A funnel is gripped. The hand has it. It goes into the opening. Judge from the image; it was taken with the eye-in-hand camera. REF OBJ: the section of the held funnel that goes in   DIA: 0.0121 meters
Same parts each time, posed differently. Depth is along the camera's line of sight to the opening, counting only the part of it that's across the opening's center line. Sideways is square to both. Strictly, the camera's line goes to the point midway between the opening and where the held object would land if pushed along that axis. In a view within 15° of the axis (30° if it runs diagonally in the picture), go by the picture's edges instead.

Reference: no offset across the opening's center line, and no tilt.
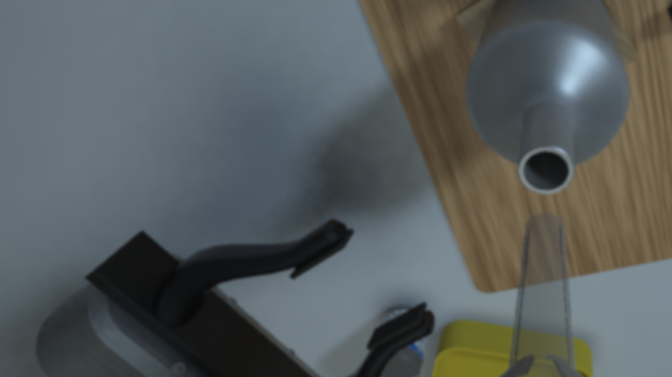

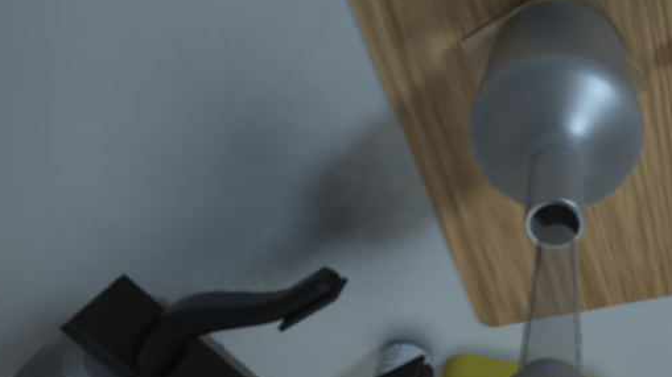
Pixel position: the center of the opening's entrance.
[554, 225]

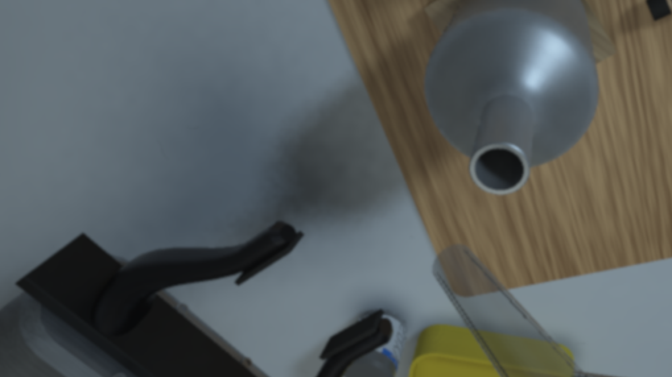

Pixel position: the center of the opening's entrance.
[499, 169]

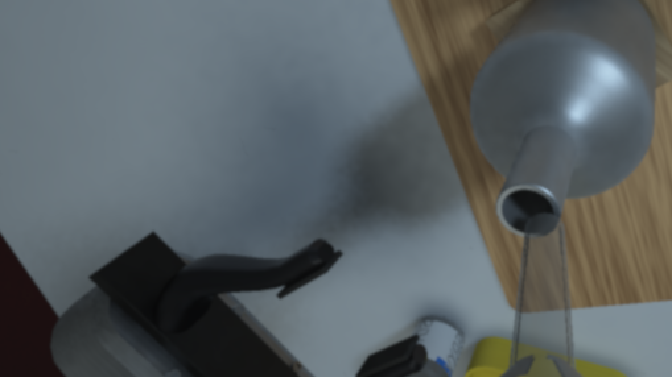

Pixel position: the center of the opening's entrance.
[527, 212]

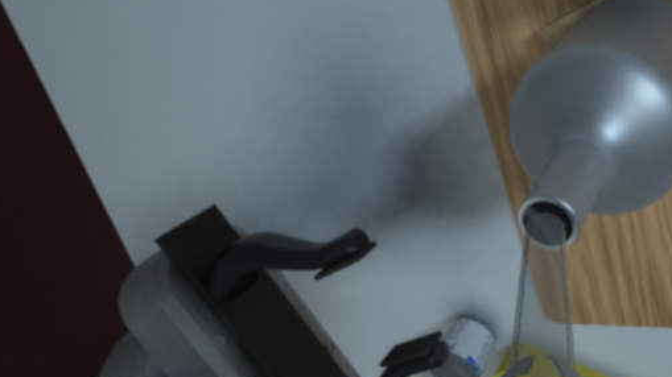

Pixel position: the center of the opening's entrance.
[547, 224]

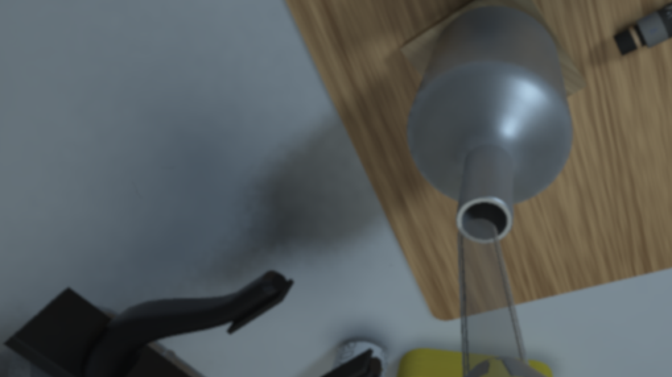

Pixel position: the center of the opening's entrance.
[484, 221]

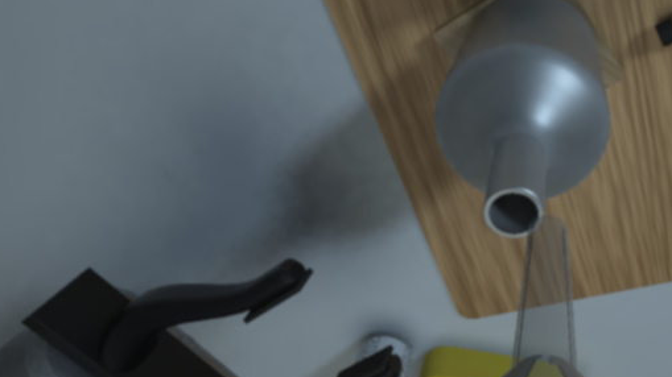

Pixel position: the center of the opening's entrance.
[513, 213]

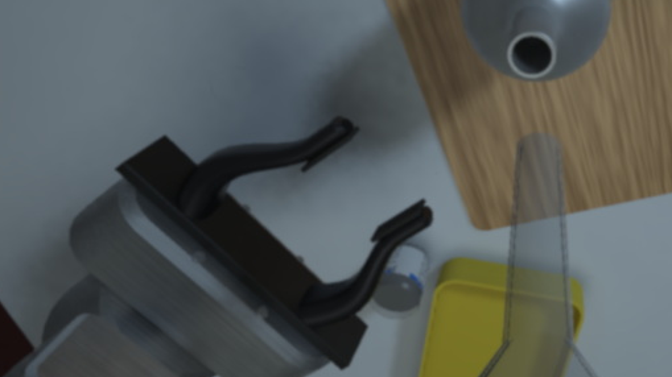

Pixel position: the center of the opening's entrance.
[531, 55]
